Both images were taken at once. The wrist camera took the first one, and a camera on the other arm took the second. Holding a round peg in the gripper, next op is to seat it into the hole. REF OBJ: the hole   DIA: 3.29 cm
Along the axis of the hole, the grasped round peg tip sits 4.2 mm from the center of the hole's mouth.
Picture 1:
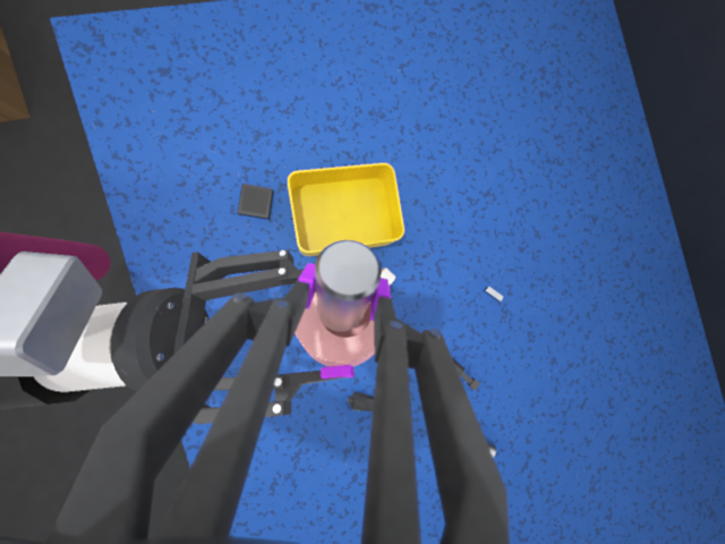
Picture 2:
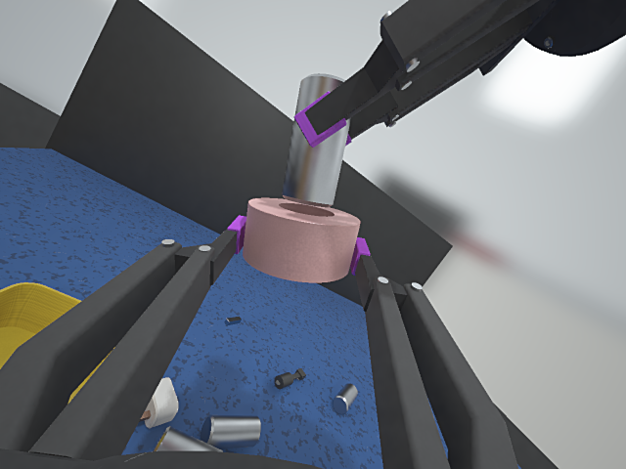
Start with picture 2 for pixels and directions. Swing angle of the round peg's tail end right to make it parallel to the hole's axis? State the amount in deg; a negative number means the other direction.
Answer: -1

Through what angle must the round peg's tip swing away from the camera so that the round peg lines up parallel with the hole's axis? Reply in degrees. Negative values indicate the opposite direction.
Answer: 4

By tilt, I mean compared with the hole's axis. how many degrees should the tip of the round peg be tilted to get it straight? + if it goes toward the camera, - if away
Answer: -4°

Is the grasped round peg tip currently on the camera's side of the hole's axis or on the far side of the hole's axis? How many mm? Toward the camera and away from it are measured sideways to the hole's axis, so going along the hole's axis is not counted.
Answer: camera's side, 3 mm

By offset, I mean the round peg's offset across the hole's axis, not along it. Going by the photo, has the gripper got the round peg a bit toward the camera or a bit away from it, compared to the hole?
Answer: A bit toward the camera, 3 mm.
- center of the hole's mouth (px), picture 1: [346, 311]
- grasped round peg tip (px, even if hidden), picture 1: [340, 309]
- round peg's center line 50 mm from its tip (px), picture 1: [347, 277]
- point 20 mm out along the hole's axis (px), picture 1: [346, 301]
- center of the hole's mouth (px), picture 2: [306, 209]
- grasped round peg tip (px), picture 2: [306, 202]
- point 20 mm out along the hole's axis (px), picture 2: [313, 174]
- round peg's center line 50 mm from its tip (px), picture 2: [324, 108]
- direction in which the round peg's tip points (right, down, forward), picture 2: [-0.19, 0.96, 0.19]
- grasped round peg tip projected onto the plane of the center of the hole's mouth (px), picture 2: [305, 210]
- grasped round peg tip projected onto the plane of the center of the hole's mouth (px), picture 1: [340, 311]
